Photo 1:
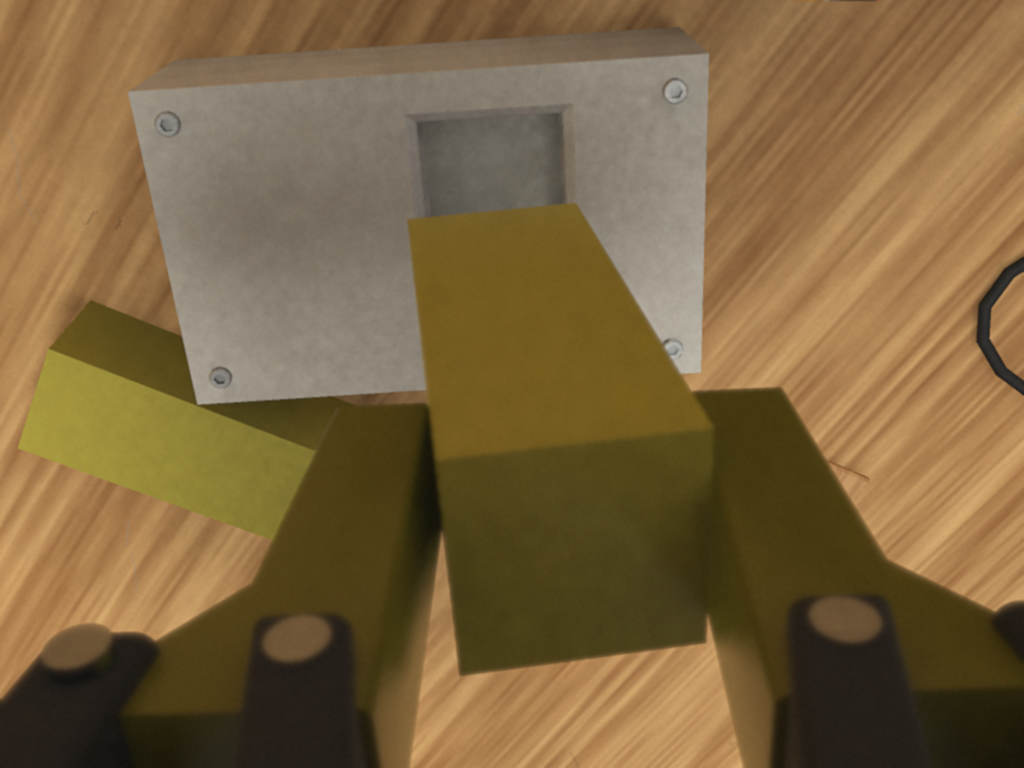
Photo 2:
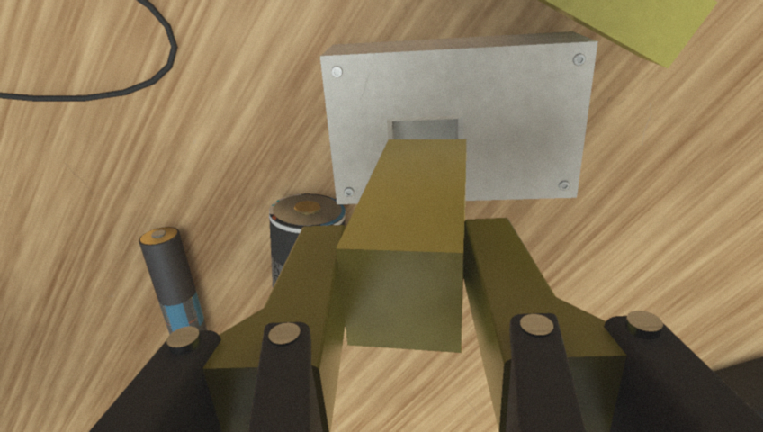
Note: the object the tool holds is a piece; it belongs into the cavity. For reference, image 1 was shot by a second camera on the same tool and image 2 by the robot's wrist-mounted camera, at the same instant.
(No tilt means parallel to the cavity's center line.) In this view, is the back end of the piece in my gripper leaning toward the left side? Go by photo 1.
No
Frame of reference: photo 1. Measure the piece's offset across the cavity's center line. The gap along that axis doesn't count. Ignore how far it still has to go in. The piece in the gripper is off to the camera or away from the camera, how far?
Away from the camera, 4.5 mm.
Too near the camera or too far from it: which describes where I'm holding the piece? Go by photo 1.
Too far from it.
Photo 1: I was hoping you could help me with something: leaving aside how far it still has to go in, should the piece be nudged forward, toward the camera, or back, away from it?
forward
